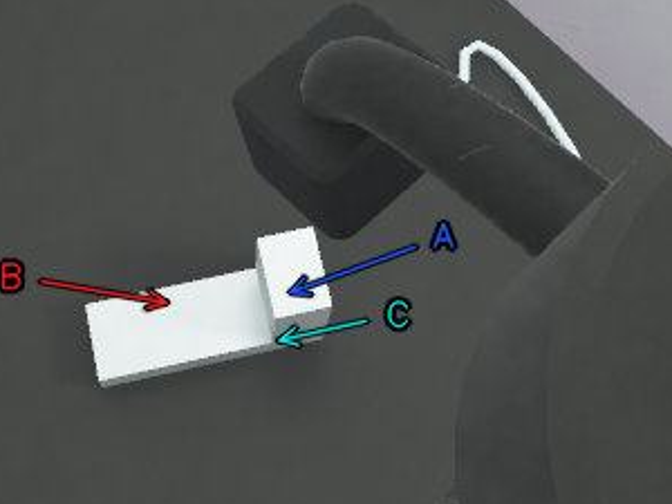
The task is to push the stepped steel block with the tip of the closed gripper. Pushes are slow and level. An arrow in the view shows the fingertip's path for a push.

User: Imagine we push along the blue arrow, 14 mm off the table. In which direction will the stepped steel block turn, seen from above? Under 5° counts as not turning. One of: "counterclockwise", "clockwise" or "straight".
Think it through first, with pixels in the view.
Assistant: The push goes from (415, 246) to (290, 292).
In the view, it goes mostly left.
The center of mass is at (238, 308).
The push's line passes through the center of mass.
Pushing left, through the center of mass, slides it with almost no turn.
Answer: straight
